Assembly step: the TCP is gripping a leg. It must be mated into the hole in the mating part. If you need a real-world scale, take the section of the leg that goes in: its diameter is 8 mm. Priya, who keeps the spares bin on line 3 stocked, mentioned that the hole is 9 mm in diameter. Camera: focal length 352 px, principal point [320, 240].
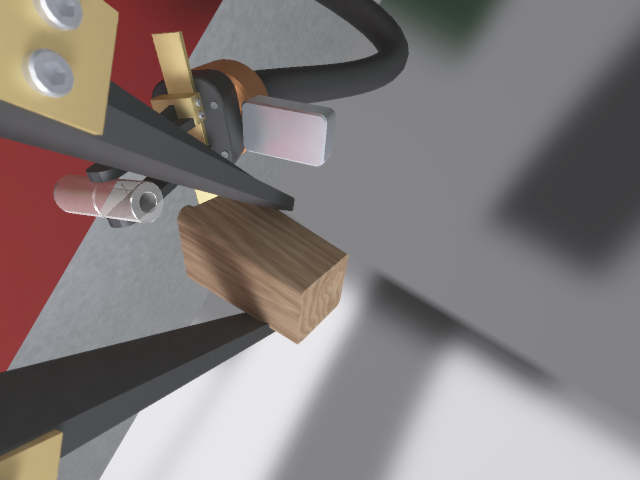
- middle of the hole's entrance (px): [148, 202]
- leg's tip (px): [186, 213]
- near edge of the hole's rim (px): [140, 201]
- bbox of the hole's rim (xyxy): [140, 191, 156, 212]
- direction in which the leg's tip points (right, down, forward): [-0.79, -0.43, 0.43]
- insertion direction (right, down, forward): [-0.94, -0.12, 0.31]
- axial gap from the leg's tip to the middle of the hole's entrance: 16.4 mm
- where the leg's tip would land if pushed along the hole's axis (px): [155, 209]
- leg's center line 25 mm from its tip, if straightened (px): [237, 219]
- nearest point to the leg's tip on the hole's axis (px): [179, 205]
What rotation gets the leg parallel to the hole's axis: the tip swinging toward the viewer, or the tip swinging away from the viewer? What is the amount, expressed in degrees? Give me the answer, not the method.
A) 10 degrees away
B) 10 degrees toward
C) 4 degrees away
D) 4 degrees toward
B
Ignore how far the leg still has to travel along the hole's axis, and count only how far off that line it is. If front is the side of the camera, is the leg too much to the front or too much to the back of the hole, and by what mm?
Too much to the back, 4.2 mm.
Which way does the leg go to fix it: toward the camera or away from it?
Toward the camera, 4.2 mm.
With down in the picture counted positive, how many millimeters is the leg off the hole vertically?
2.7 mm
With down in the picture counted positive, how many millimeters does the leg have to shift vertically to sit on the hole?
-2.7 mm
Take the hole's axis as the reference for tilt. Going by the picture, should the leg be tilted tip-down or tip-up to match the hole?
tip-down
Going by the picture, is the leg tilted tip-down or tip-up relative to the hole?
tip-up
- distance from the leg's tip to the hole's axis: 5.0 mm
